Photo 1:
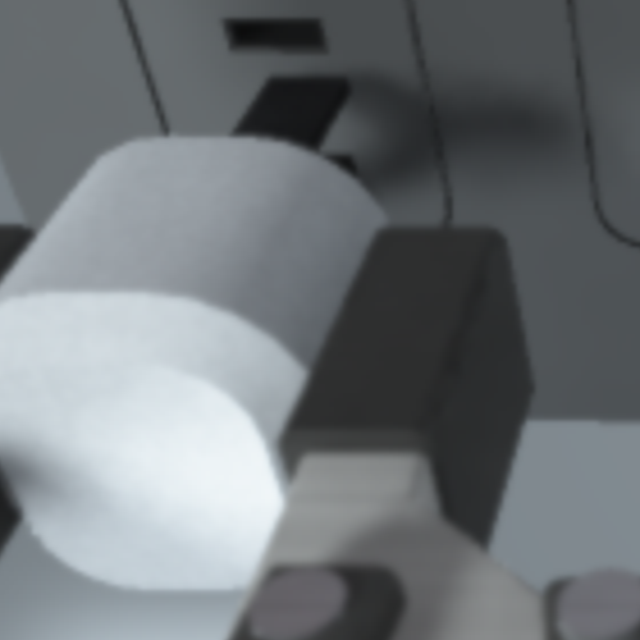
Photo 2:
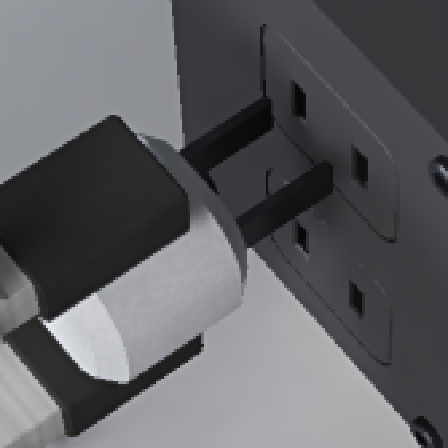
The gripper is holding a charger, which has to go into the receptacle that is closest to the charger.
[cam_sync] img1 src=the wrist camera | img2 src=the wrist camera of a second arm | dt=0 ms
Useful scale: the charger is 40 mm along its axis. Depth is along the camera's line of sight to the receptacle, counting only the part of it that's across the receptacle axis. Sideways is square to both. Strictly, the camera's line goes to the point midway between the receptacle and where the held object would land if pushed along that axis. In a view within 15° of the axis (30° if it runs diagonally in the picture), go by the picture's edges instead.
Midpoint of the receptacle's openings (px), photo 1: (293, 104)
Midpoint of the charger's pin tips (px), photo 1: (329, 149)
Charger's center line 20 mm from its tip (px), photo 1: (249, 293)
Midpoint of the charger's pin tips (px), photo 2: (300, 142)
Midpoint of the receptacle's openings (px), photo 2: (328, 134)
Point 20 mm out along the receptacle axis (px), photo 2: (204, 216)
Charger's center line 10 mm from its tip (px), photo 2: (239, 182)
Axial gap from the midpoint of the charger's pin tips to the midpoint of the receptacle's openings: 2 mm
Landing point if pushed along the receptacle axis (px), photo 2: (315, 133)
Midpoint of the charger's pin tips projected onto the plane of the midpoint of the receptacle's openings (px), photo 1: (338, 134)
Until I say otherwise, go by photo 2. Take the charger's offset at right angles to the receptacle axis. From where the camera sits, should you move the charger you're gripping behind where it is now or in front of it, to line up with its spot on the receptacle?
In front
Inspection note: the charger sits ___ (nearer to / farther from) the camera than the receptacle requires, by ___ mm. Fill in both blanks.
Farther from, 4 mm
